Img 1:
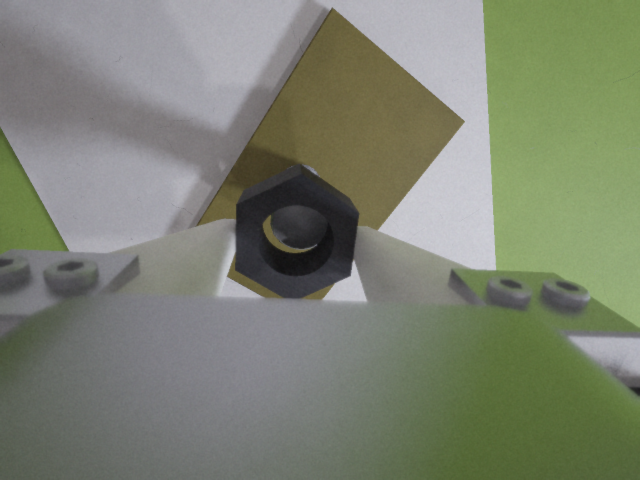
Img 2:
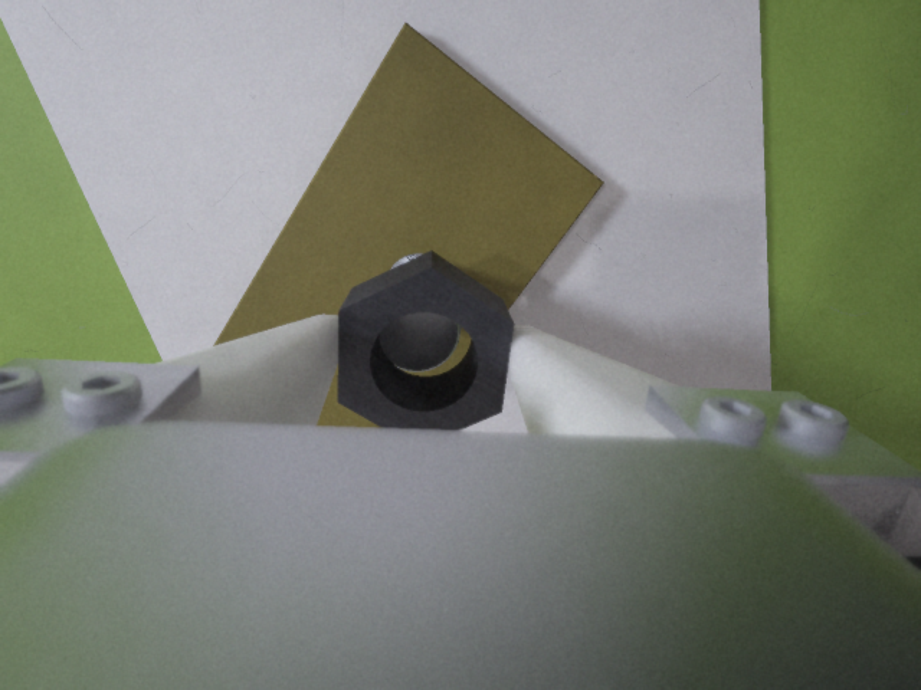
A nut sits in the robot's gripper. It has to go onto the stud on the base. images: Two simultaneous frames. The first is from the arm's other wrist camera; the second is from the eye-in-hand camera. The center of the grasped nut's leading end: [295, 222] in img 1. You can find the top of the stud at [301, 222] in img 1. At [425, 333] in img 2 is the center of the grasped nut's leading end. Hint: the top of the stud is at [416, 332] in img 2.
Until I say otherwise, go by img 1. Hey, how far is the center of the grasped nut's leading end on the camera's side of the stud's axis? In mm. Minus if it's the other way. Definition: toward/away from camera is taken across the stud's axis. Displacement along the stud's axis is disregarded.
0.1

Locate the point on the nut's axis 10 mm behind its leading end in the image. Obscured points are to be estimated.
[295, 233]

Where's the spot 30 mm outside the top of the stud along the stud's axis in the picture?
[303, 264]

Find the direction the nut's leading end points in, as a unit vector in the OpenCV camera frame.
[-0.08, -0.35, 0.93]

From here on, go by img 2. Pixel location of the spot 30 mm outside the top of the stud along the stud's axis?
[414, 388]

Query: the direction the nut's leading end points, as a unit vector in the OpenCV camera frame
[-0.05, -0.35, 0.93]

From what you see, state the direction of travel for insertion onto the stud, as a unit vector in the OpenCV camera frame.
[-0.07, -0.33, 0.94]

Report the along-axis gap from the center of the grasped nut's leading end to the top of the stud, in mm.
0.6

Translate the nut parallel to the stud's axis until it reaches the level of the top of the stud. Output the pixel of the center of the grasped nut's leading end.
[425, 333]

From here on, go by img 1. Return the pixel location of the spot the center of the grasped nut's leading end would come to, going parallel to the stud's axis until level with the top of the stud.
[295, 222]
